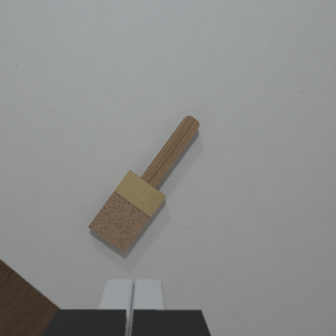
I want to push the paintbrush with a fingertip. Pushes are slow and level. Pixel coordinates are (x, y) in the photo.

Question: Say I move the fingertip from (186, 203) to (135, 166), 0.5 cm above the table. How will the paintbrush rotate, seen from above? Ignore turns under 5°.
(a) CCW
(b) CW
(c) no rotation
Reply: a
